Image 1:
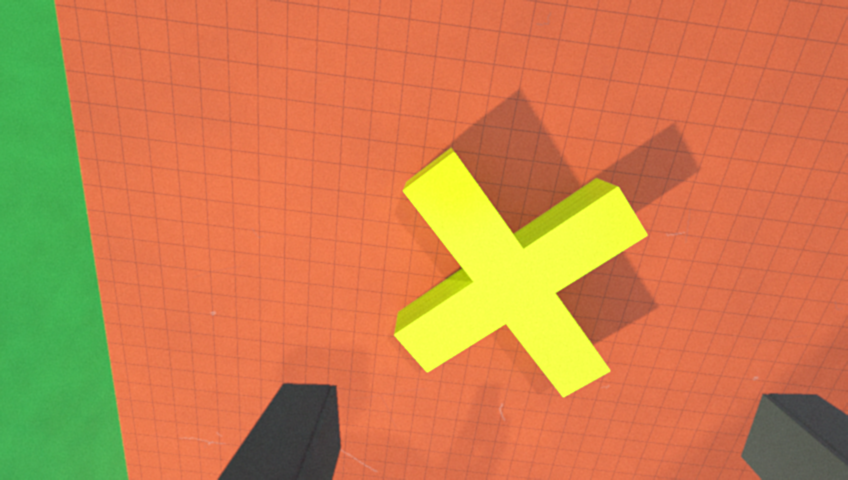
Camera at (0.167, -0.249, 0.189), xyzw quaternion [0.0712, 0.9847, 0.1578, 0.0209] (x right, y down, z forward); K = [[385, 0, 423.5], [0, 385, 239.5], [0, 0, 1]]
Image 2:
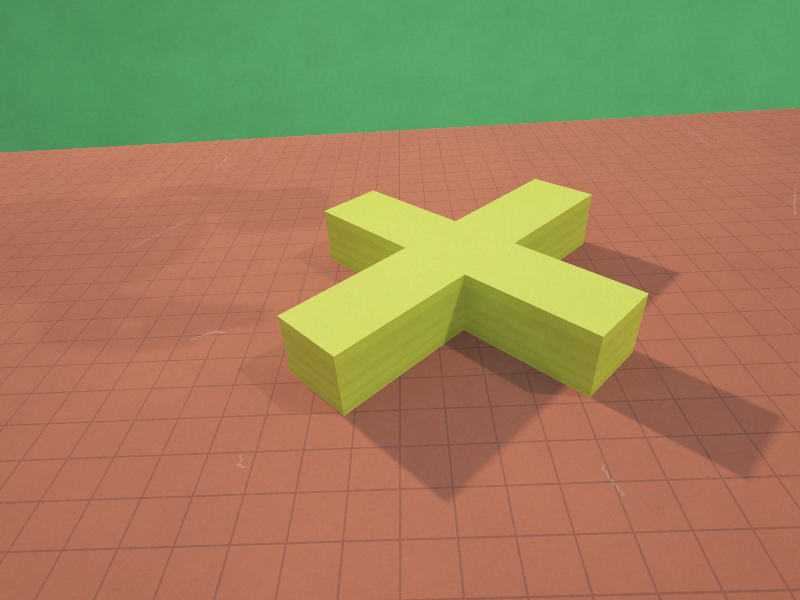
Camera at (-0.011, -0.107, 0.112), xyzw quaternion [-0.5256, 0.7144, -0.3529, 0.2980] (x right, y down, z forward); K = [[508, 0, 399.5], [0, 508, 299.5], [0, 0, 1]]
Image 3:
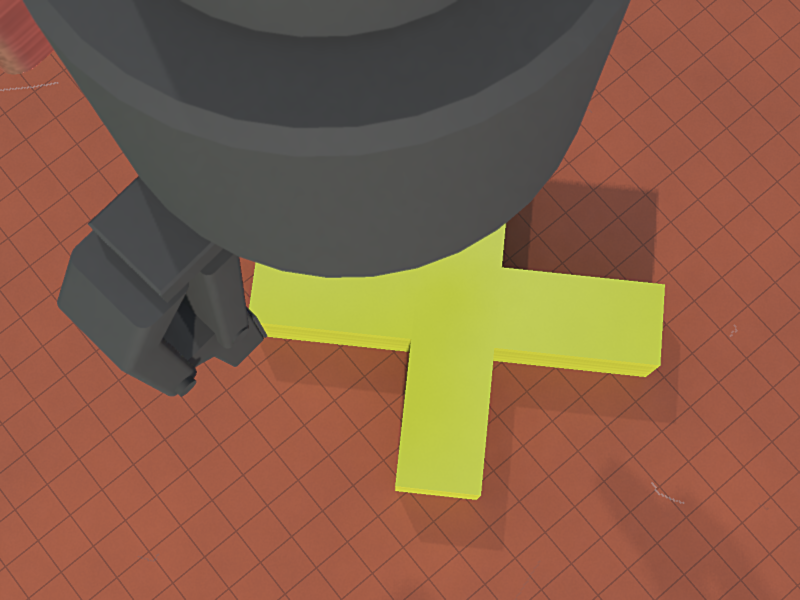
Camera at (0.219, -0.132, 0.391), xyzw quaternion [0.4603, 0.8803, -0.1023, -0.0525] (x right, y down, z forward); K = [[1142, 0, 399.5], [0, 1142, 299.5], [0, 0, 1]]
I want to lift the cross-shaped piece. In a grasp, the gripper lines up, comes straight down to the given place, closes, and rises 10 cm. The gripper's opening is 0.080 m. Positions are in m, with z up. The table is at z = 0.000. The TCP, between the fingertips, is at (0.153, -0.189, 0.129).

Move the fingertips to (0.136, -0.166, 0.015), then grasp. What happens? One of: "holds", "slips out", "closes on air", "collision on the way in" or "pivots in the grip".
holds

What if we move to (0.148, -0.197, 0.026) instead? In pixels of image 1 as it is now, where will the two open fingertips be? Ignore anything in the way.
(398, 227) and (579, 230)

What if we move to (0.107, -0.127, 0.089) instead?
(539, 462) and (779, 467)

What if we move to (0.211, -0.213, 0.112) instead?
(84, 303) and (435, 309)

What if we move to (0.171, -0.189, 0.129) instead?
(249, 426) and (652, 435)

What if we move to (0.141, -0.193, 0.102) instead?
(403, 320) and (716, 326)
